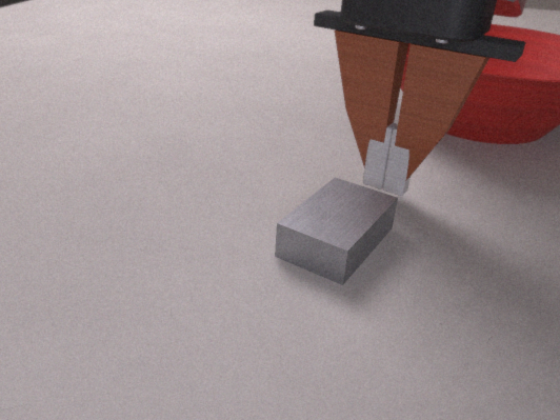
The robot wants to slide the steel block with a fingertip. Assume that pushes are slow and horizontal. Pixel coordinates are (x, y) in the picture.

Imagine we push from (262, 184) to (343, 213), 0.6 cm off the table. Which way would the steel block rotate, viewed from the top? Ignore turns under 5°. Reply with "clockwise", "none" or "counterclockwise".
clockwise
